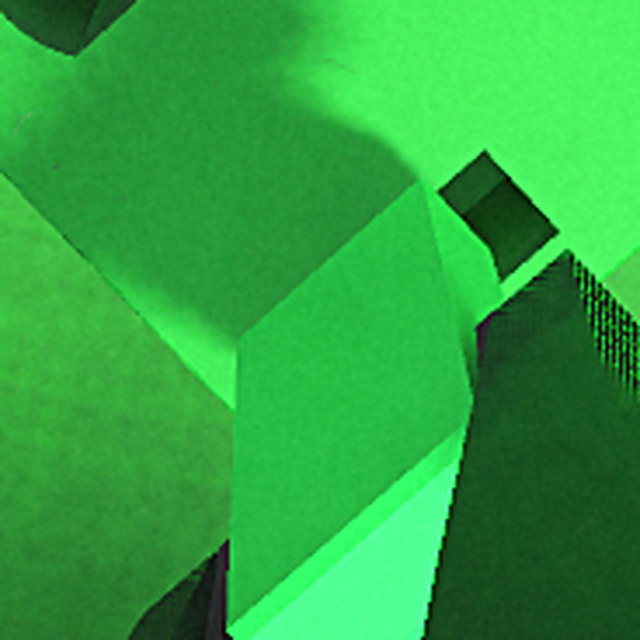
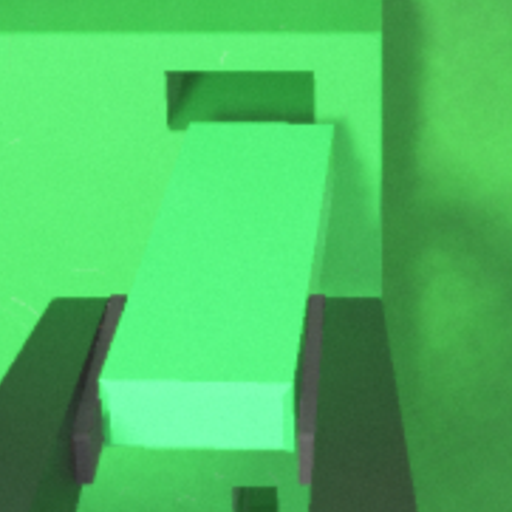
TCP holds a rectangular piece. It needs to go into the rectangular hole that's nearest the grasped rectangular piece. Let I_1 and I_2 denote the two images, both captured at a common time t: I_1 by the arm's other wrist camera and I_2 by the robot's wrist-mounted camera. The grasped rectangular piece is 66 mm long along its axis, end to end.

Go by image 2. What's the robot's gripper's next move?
Move the rectangular piece 4.0 mm to the left and 3.0 mm nearer to the camera. Then guide it straight in.
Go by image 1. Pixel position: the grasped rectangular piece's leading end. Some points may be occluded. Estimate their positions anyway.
[362, 292]
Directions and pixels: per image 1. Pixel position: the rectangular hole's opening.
[426, 274]
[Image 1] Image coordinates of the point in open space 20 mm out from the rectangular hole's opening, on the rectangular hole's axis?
[433, 347]
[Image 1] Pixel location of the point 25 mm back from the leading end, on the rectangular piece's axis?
[373, 381]
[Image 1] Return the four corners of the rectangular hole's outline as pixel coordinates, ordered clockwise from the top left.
[293, 316], [484, 149], [561, 231], [369, 397]
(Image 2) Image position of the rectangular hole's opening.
[240, 101]
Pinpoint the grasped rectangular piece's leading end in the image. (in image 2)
[263, 147]
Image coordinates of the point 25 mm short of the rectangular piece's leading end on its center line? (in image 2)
[242, 232]
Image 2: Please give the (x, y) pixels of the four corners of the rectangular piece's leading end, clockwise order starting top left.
[198, 126], [327, 128], [327, 168], [200, 166]
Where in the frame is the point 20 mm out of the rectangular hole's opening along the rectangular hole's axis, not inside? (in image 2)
[228, 161]
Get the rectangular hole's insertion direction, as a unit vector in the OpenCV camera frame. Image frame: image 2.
[0.00, -0.41, 0.91]
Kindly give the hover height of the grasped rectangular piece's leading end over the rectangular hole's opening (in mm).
7.0
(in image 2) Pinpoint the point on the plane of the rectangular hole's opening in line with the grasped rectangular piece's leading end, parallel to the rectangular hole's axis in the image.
[266, 126]
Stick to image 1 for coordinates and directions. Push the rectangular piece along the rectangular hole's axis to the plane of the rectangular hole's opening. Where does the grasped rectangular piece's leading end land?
[362, 268]
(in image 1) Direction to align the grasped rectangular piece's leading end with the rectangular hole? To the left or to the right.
Right
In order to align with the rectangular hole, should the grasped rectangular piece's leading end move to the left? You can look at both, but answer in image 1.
No
